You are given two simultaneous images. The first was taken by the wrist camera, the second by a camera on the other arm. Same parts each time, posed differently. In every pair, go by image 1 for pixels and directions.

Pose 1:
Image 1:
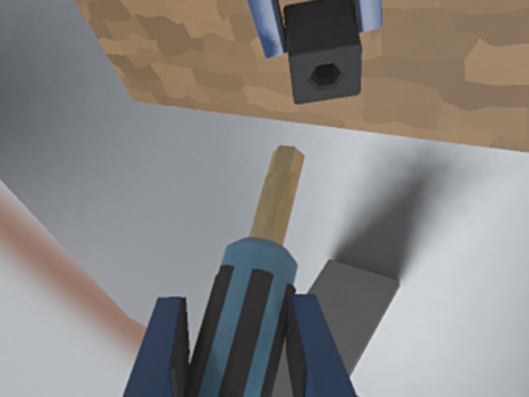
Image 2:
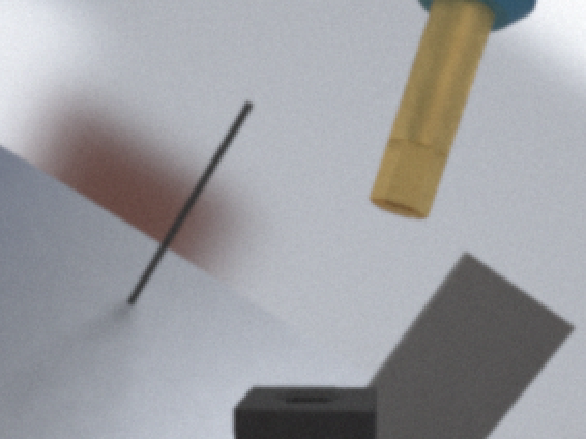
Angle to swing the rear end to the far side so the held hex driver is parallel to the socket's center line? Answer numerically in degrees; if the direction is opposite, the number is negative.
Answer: -5.3
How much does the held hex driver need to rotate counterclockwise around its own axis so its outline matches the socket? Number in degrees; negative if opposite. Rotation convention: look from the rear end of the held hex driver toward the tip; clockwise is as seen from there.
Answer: -0.4
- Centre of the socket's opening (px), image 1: [326, 77]
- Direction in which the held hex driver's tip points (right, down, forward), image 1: [0.26, -0.90, 0.35]

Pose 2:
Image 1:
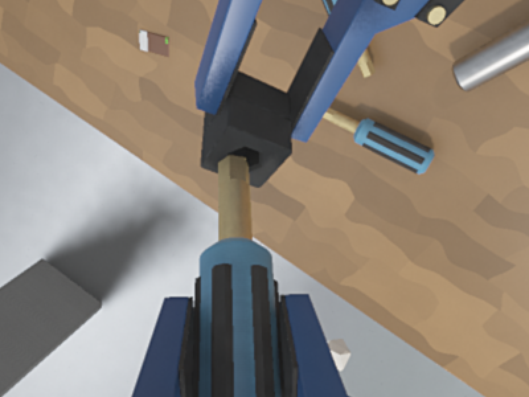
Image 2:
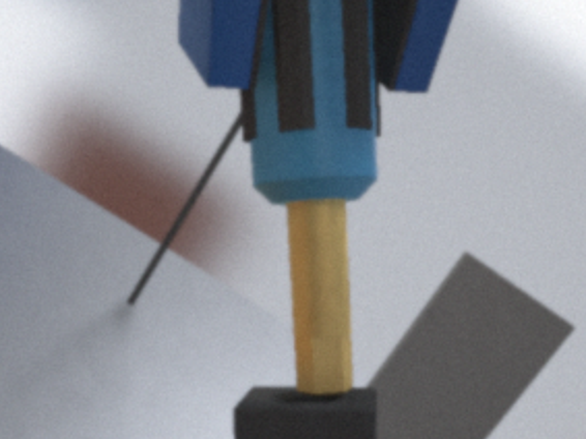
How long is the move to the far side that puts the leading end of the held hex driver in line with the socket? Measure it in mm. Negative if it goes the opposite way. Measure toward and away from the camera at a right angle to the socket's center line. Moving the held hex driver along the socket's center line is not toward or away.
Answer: -1.4
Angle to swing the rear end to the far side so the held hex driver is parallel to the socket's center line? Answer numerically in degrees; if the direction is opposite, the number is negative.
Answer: -1.5
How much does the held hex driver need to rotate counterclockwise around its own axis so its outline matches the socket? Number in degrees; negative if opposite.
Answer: -13.0
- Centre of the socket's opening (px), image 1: [245, 160]
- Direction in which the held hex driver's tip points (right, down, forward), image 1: [-0.02, -0.86, 0.51]

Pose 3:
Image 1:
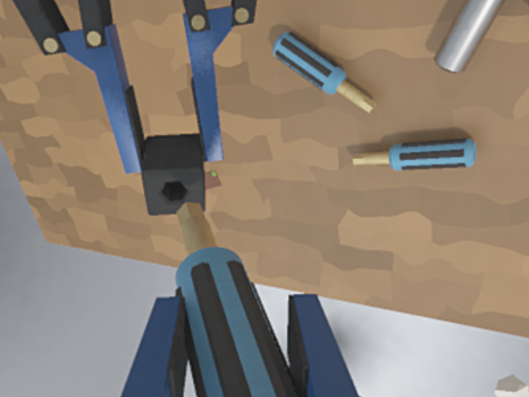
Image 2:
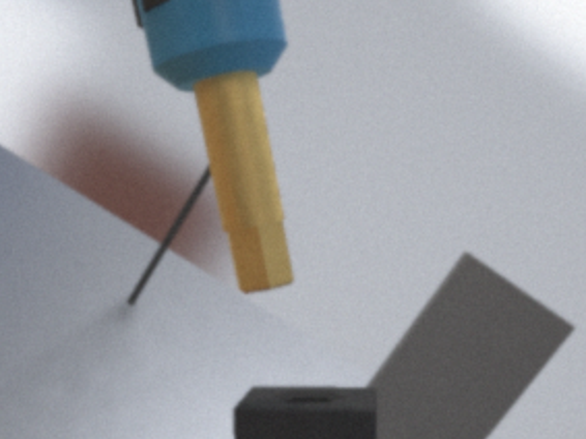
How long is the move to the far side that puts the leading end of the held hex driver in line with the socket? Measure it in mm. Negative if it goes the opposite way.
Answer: 5.0
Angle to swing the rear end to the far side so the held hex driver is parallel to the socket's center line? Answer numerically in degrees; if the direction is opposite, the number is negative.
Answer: 5.5
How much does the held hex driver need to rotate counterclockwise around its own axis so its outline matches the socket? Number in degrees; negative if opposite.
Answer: 15.4
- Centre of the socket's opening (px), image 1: [174, 192]
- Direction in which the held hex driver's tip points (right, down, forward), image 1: [-0.23, -0.58, 0.78]

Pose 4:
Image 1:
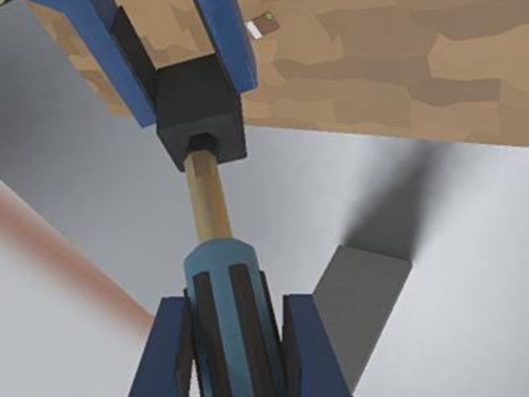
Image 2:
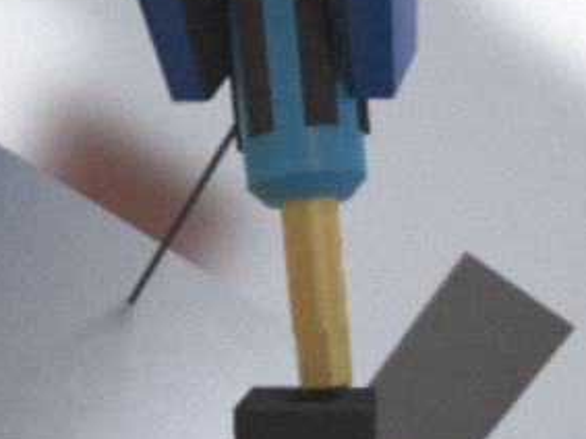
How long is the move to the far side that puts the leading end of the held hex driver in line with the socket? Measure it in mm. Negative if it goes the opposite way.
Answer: -4.7
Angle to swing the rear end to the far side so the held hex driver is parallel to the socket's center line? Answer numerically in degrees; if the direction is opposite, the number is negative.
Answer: -3.0
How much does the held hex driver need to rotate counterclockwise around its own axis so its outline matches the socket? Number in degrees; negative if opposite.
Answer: 14.4
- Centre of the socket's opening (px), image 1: [203, 145]
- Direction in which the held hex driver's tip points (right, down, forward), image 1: [-0.19, -0.88, 0.43]

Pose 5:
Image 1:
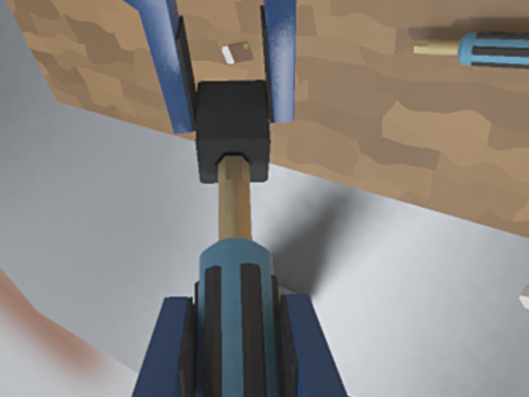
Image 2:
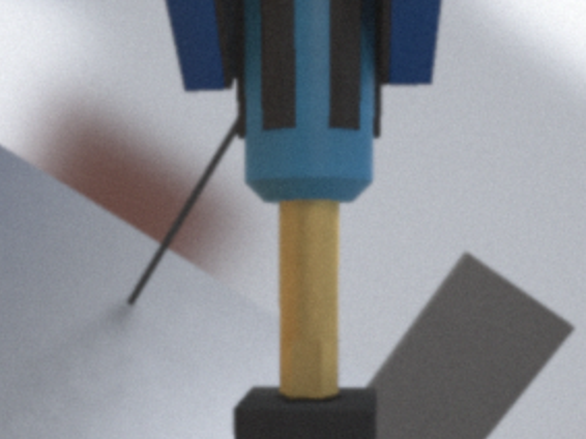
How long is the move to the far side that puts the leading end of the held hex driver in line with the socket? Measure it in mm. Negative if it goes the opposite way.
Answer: 0.0
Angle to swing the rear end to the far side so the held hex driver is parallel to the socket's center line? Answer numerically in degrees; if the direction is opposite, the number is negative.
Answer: 0.0
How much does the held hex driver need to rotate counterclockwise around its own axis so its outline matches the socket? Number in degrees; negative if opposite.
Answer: 0.0
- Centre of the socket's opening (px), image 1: [233, 163]
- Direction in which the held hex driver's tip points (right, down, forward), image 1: [-0.02, -0.86, 0.51]

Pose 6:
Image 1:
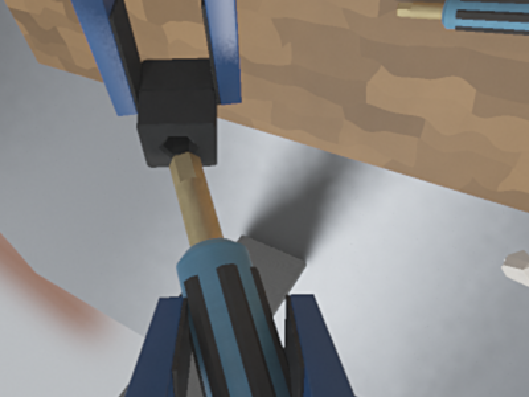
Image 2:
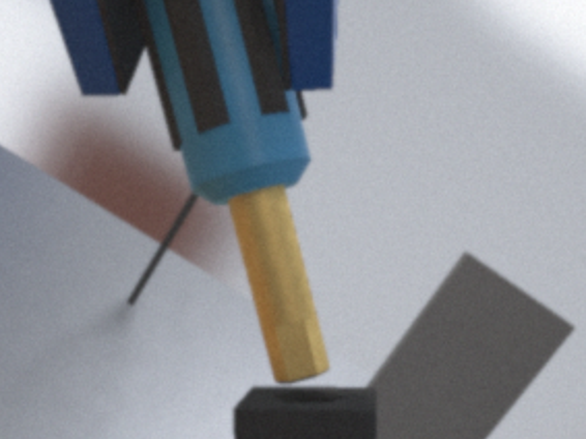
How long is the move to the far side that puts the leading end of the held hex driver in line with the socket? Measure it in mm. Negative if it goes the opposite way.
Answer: -2.9
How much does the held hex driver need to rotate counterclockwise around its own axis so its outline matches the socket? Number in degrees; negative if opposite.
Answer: -7.8
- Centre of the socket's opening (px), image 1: [179, 147]
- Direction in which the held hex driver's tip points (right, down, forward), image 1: [-0.26, -0.87, 0.42]
